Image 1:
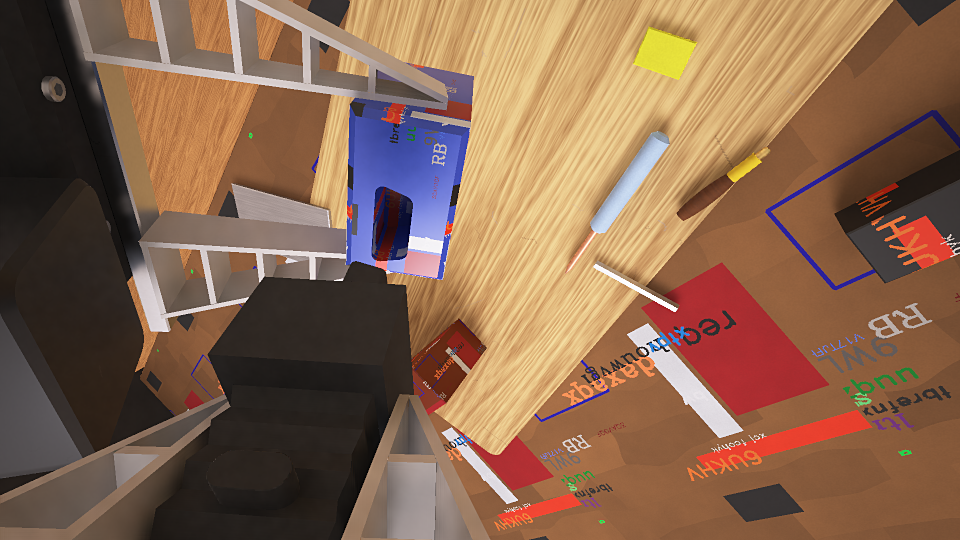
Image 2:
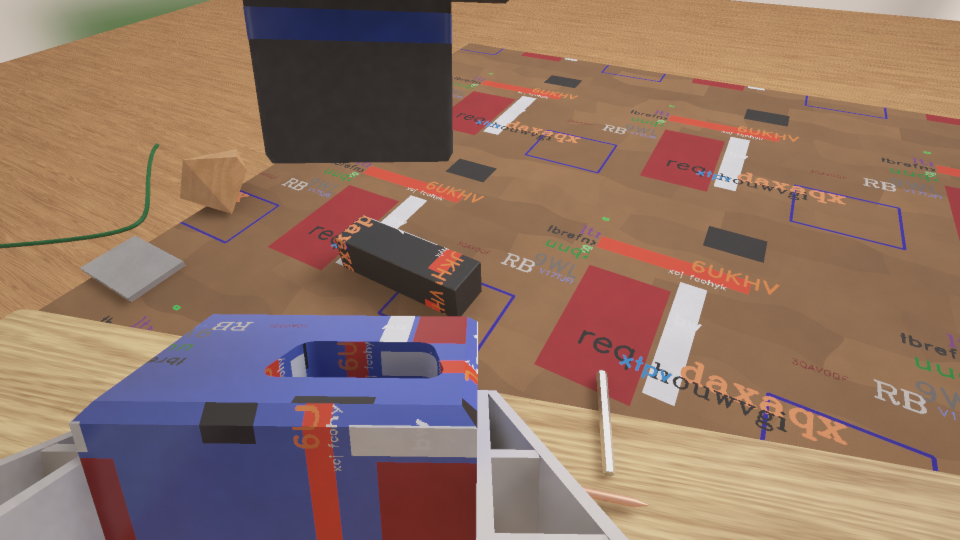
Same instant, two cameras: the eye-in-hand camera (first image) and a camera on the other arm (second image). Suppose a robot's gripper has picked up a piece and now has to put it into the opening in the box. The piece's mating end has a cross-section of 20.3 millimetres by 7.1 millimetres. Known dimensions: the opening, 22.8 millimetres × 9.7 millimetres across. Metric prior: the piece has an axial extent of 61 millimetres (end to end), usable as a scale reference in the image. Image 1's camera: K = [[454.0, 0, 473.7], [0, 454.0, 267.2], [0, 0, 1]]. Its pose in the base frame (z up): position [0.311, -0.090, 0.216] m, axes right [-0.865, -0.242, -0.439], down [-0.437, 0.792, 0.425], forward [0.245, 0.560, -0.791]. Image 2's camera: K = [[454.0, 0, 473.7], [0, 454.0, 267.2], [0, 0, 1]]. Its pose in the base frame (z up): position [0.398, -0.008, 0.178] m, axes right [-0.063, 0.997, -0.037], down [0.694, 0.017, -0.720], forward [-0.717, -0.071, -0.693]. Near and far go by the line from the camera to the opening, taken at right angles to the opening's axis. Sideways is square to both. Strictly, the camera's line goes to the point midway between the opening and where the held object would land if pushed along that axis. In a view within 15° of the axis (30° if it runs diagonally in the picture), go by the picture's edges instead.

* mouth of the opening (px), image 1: [391, 227]
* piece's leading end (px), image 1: [373, 298]
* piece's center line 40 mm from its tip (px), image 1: [308, 471]
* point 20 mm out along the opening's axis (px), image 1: [377, 273]
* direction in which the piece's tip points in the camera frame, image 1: [0.06, -0.58, 0.81]
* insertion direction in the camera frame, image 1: [0.02, -0.58, 0.81]
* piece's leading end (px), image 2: [364, 158]
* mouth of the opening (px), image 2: [359, 358]
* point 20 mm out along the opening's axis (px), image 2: [347, 210]
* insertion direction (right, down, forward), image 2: [-0.01, 0.95, 0.31]
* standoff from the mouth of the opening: 26.0 mm
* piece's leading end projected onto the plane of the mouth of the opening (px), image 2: [377, 356]
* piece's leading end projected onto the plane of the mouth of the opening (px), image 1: [392, 235]
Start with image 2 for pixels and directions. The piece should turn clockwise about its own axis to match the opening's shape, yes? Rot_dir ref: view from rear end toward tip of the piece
yes
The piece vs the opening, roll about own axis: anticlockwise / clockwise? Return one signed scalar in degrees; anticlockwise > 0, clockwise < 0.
9
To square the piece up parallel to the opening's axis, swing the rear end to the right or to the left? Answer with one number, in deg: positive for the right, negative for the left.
1
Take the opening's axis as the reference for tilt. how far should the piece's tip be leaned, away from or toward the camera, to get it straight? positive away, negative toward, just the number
-2°
